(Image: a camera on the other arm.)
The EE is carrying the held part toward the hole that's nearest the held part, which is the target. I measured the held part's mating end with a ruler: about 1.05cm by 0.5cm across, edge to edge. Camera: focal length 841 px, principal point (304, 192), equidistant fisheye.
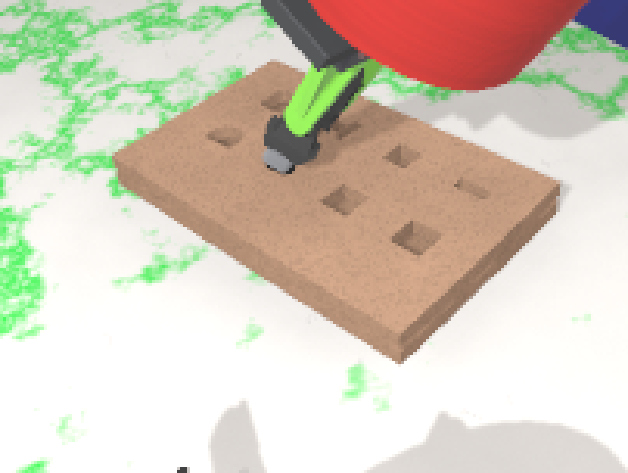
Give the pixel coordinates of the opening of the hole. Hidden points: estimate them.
(280, 166)
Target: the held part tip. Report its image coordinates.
(275, 163)
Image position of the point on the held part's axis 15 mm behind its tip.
(291, 140)
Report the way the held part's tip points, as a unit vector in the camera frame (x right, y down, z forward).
[-0.39, 0.49, 0.78]
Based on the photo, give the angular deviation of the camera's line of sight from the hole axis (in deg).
54 degrees
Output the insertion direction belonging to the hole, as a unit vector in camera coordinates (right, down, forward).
[0.10, 0.78, 0.62]
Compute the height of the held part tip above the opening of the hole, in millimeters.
2.9 mm
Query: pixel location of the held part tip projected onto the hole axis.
(279, 159)
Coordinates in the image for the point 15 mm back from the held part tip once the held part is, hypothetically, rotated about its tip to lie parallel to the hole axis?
(270, 127)
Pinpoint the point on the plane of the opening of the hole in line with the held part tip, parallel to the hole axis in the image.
(276, 169)
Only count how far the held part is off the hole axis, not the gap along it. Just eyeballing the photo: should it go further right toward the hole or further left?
It should go further right.
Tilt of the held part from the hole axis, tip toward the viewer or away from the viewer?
away
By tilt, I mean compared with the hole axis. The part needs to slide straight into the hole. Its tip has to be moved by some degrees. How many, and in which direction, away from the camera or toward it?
24 degrees, toward the camera.
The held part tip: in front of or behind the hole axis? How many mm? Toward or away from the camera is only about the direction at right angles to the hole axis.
in front, 1.5 mm
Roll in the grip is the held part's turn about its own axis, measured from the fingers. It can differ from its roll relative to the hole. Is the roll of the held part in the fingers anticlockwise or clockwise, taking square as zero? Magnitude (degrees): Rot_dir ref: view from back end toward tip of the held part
Hard to tell from this view: somewhere between 2 degrees clockwise and 40 degrees anticlockwise. A closer look or another angle would help.
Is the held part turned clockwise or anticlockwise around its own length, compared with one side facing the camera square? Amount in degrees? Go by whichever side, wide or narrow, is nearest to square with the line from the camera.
Hard to tell from this view: probably between 30 degrees clockwise and 11 degrees anticlockwise. A closer look or another angle would help.
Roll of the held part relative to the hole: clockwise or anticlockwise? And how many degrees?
Can't tell exactly from this view: somewhere between 15 degrees anticlockwise and 57 degrees anticlockwise. I'd look again from closer, or from another side.
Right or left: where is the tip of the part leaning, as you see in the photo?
left
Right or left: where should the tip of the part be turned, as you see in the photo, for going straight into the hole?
right
